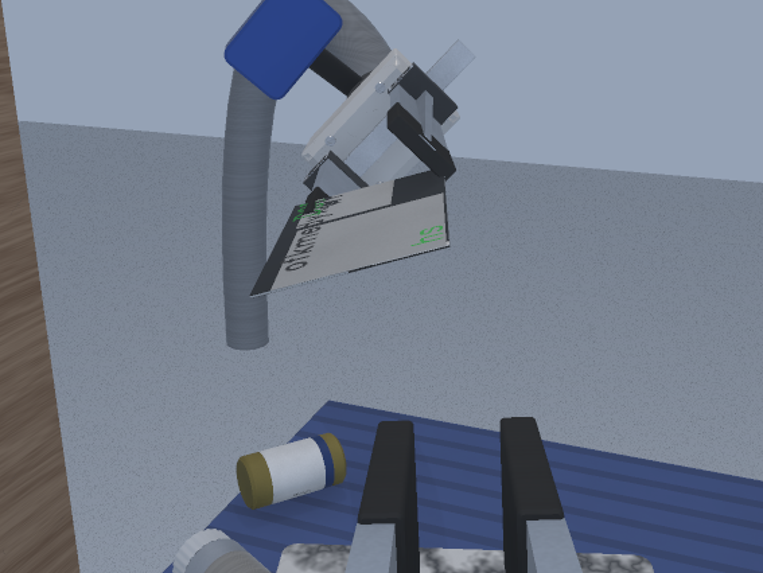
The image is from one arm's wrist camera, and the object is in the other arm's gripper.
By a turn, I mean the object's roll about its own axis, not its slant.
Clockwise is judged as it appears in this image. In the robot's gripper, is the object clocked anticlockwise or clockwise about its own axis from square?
Clockwise
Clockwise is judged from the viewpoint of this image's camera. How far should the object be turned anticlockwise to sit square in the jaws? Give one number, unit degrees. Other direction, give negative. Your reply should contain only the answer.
+31
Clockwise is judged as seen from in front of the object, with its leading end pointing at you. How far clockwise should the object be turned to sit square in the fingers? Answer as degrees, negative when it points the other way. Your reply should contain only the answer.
-31
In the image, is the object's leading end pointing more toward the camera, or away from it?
Toward
